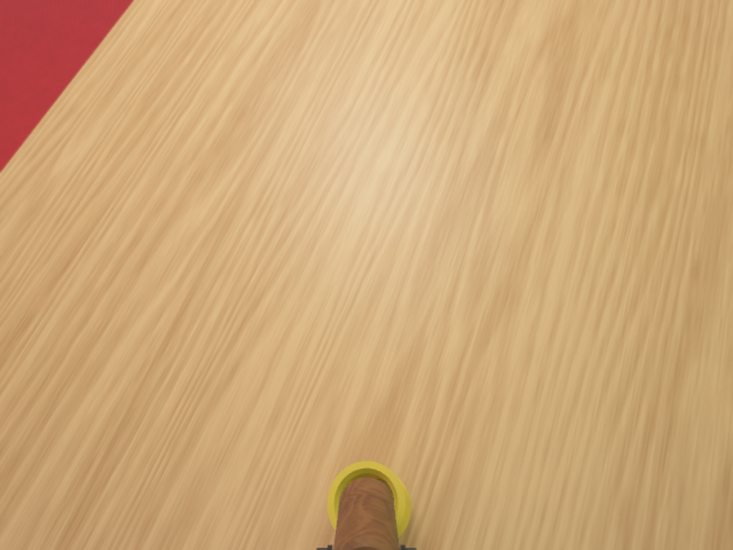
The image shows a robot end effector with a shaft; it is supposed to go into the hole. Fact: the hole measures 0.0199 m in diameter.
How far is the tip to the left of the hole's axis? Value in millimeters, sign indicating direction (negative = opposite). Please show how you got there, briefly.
Tip at [366, 502], hole at [365, 502]
Gap along the axis ≈ 5.6 mm
Pushed straight in, it lands at [369, 504]
Its miss has a component of 3.3 px to the right
Scale that way ≈ 2.79 px/mm
Offset = 3.3 / 2.79 = 1.2 mm
Final answer: -1.2
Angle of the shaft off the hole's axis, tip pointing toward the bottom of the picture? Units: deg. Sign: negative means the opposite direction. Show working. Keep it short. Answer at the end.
Tip at [366, 502]
30 mm back along its center line: [366, 546]
If it were straight, that would be at [350, 494]
The difference has a component of 51.5 px toward the bottom of the picture
At about 3.76 px/mm, that's 51.5 / 3.76 = 13.7 mm
Its rear end leans asin(13.7 / 30) = 27° that way, so its tip points toward the top of the picture
Final answer: -27
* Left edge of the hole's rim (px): [338, 502]
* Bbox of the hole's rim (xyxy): [338, 472, 393, 533]
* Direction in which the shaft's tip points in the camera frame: [0.00, 0.00, 1.00]
